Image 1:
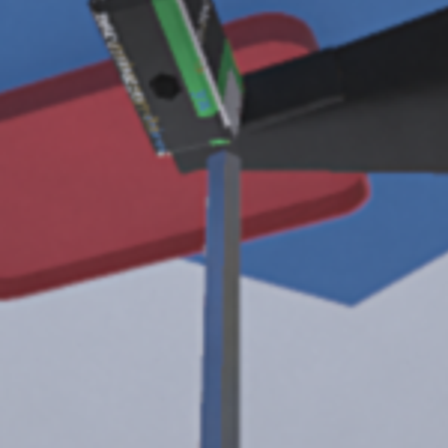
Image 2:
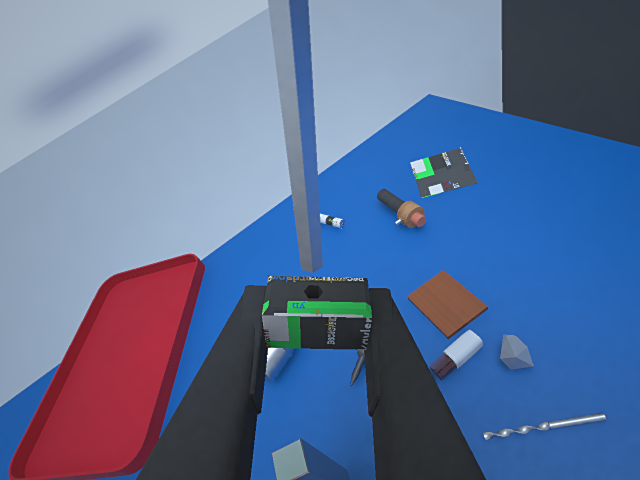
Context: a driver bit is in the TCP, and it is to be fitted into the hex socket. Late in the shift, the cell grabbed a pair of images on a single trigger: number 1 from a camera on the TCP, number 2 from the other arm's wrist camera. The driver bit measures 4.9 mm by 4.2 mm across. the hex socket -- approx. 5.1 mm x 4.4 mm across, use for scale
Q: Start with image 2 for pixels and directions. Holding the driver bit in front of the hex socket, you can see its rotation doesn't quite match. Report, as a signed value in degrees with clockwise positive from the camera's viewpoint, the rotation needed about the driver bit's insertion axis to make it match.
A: -22 degrees

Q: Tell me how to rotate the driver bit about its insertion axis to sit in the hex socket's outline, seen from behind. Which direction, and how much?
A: Counterclockwise, 22 degrees

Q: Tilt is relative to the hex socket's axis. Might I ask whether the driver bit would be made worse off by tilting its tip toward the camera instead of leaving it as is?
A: No

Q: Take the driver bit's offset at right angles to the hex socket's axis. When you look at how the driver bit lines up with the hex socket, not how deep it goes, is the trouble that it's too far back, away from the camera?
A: No

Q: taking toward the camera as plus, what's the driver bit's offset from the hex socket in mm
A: +11.7 mm

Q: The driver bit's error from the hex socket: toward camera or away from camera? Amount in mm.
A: Toward camera, 11.7 mm.

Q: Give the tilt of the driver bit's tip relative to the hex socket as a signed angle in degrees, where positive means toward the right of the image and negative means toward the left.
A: +3°
